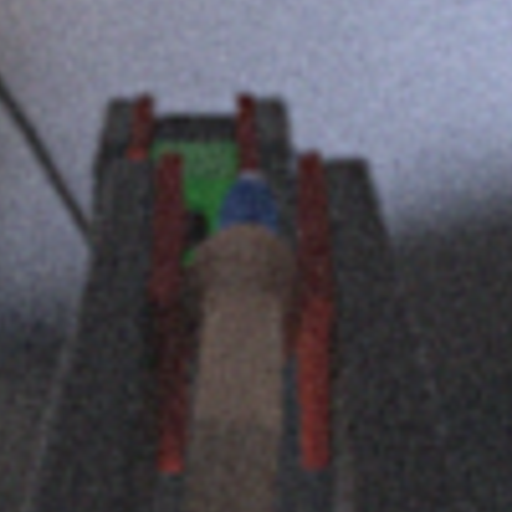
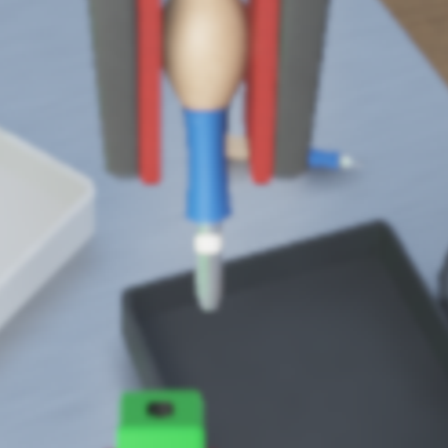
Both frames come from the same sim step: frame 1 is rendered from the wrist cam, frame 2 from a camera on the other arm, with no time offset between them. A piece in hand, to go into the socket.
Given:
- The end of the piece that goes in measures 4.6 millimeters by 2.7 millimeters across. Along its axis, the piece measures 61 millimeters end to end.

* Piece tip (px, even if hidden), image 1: (249, 188)
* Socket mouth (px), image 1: (192, 229)
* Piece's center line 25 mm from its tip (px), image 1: (243, 279)
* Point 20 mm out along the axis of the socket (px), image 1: (188, 302)
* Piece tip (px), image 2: (210, 306)
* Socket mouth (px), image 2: (160, 409)
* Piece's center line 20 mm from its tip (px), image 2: (207, 136)
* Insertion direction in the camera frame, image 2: [0.00, 0.93, 0.36]
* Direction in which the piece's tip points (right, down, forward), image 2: [0.03, 0.94, 0.35]
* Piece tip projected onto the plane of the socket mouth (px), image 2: (209, 383)
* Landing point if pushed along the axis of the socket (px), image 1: (248, 158)
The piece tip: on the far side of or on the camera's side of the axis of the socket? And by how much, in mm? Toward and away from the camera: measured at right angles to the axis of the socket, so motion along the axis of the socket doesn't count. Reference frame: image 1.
7.8 mm to the camera's side
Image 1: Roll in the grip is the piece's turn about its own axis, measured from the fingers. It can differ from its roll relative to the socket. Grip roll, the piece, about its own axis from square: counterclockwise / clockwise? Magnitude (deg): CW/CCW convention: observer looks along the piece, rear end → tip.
Hard to tell from this view: somewhere between 29 degrees clockwise and 0 degrees. A closer look or another angle would help.
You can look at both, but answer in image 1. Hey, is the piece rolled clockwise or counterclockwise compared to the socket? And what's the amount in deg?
Can't tell exactly from this view: somewhere between 20 degrees clockwise and 9 degrees counterclockwise. A closer look or another angle would help.
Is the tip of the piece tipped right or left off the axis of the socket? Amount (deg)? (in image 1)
2 degrees right
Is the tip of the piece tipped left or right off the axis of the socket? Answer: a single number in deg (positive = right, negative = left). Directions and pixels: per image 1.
2
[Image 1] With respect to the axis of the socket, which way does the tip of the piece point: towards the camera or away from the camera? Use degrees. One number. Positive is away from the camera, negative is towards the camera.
1
